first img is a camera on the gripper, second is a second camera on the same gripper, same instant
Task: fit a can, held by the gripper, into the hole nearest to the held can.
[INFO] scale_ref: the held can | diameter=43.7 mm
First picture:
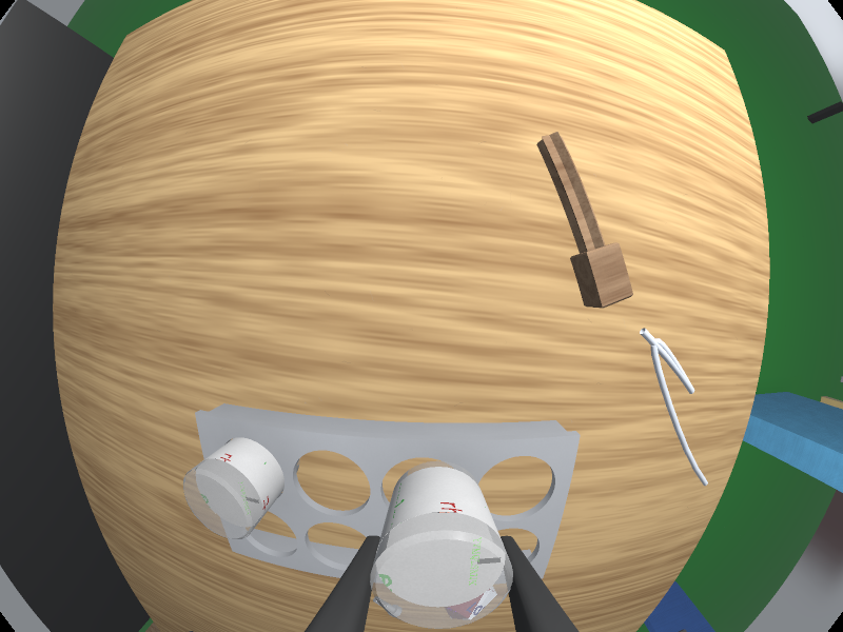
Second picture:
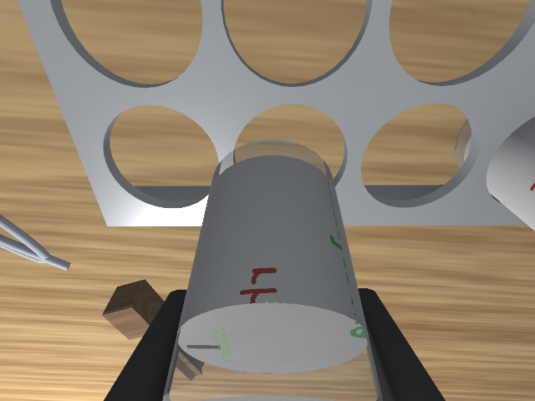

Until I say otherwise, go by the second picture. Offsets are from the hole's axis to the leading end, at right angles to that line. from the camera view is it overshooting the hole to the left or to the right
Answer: to the left
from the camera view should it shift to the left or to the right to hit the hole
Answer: to the right
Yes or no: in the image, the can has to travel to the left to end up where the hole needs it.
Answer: No
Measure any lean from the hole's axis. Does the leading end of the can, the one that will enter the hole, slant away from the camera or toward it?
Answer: toward
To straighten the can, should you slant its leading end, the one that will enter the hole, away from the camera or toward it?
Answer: away
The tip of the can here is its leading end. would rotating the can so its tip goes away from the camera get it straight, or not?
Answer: yes
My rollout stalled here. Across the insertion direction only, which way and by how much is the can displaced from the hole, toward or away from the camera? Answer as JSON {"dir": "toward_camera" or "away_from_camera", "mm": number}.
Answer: {"dir": "away_from_camera", "mm": 3.7}
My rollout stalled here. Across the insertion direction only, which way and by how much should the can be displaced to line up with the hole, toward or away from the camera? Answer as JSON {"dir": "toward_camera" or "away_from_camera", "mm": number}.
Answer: {"dir": "toward_camera", "mm": 3.7}
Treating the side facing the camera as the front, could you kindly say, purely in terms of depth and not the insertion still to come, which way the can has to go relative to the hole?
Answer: Toward the front
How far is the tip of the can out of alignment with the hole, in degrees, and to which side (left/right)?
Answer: 1.6 degrees, right
